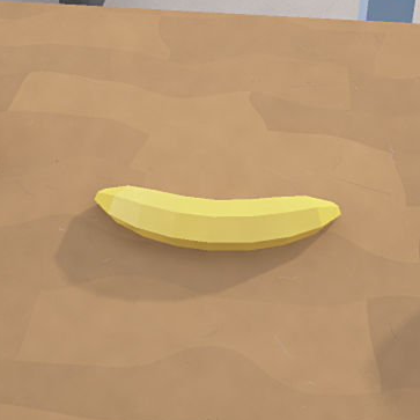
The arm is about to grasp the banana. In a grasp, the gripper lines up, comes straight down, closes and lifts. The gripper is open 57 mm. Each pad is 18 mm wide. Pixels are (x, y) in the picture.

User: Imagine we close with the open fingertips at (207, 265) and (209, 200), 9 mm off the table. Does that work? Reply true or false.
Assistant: true
